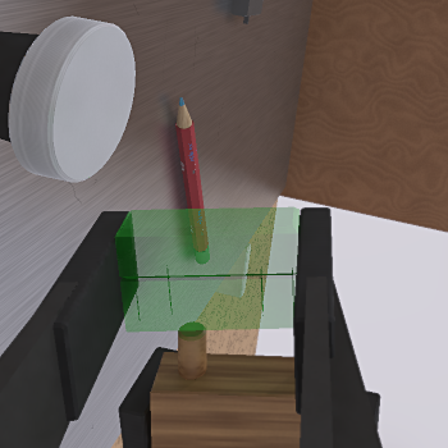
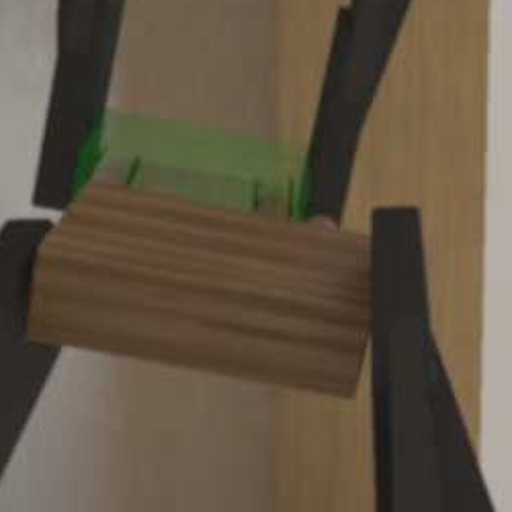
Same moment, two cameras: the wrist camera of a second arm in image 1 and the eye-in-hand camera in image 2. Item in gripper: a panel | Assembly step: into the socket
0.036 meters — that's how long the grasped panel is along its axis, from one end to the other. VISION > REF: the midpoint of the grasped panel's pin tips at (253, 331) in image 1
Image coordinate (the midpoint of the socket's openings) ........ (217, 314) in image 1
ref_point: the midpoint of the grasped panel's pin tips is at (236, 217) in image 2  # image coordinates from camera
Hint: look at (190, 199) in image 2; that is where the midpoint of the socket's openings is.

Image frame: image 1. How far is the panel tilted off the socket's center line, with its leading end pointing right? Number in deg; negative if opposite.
3.9

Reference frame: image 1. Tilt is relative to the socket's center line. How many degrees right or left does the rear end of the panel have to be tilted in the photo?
3.9° right.

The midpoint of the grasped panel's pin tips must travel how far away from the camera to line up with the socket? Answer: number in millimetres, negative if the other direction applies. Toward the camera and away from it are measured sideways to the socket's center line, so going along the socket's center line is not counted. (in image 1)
1.5

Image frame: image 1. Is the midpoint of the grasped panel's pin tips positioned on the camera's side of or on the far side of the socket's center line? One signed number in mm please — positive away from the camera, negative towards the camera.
-1.5

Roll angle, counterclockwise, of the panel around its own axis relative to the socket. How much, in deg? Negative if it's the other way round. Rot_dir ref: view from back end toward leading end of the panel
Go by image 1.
0.2

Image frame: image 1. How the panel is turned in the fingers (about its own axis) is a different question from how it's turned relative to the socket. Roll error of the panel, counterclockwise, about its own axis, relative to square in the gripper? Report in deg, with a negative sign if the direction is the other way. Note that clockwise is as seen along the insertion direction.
-13.7
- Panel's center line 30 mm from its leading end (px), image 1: (250, 438)
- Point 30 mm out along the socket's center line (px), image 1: (225, 423)
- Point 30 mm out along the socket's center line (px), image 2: (166, 285)
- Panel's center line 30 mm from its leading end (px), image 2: (205, 305)
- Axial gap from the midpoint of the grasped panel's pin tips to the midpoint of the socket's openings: 4.4 mm
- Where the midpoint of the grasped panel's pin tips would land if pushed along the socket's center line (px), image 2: (238, 206)
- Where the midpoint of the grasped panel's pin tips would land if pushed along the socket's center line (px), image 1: (252, 314)

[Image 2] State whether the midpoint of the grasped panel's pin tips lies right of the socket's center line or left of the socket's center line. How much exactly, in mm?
Right, 7.8 mm

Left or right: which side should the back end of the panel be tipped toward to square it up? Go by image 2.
Right

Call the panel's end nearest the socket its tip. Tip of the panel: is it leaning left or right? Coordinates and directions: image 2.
Right.
